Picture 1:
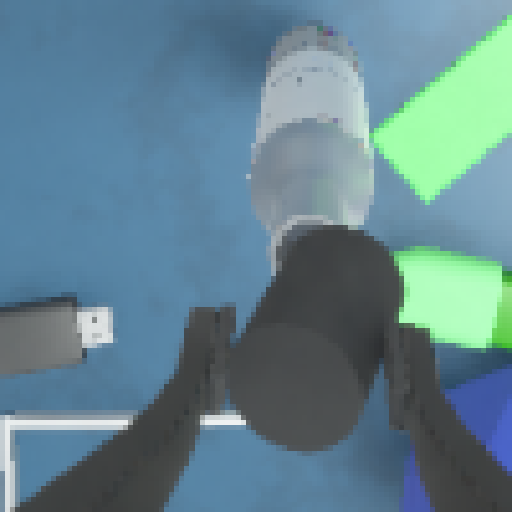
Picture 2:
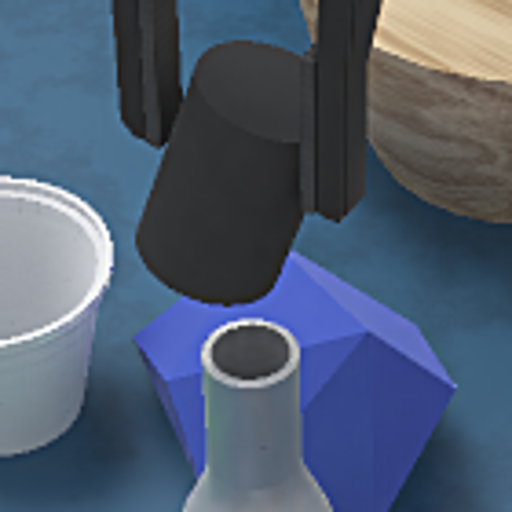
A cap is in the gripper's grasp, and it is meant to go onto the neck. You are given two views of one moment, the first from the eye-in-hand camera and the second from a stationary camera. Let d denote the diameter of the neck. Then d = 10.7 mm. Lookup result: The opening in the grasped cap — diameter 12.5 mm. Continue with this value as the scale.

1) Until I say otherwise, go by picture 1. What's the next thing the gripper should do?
Tilt the cap's tail end 16° to the right and 10° nearer to the camera, pivoting on its leading end. Move the cap 4.5 mm to the left and 0.8 mm further from the camera. Then push it straight on.
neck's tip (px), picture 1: (309, 253)
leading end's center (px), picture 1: (344, 282)
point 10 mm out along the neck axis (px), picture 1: (308, 280)
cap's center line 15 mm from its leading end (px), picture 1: (311, 349)
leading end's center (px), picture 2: (206, 256)
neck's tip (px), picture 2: (250, 351)
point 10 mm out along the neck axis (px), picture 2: (248, 284)
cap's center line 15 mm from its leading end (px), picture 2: (248, 148)
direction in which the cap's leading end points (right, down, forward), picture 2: [-0.32, 0.69, 0.65]
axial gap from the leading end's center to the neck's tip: 12.7 mm
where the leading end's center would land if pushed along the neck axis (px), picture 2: (211, 342)
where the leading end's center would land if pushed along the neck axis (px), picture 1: (343, 247)
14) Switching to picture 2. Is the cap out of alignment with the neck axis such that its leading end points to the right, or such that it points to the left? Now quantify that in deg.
left, 19°
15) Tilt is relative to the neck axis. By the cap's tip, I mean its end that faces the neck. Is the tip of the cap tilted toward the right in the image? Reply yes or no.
no
